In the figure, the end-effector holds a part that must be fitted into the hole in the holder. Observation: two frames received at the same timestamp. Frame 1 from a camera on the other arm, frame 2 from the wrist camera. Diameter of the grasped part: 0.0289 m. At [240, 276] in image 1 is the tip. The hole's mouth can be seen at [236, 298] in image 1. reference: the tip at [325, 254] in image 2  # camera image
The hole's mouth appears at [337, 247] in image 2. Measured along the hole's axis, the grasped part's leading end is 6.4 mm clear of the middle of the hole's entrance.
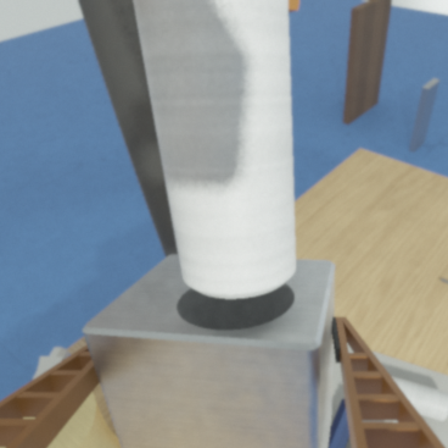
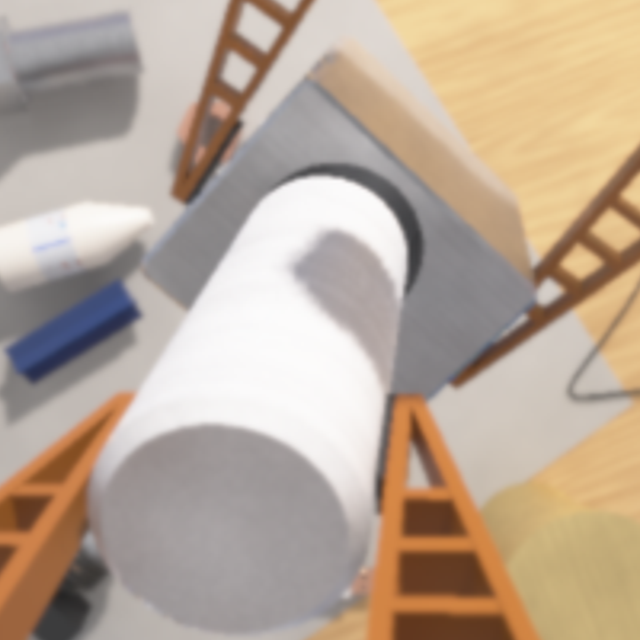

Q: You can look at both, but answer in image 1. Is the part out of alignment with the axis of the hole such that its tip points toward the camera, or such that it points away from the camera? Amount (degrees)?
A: Toward, 0.4 degrees
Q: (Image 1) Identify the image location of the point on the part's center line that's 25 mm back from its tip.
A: [230, 177]
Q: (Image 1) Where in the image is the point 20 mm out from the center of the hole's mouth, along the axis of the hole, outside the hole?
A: [228, 226]
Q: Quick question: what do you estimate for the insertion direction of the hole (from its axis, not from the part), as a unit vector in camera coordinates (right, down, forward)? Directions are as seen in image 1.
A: [0.02, 0.88, 0.47]
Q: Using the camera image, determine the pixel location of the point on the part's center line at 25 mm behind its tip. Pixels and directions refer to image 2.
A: [305, 308]
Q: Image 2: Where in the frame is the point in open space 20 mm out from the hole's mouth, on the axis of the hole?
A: [324, 285]
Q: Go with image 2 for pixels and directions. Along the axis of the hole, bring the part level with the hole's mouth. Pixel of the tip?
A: [329, 243]
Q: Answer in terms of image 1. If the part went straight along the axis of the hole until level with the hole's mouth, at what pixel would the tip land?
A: [242, 297]
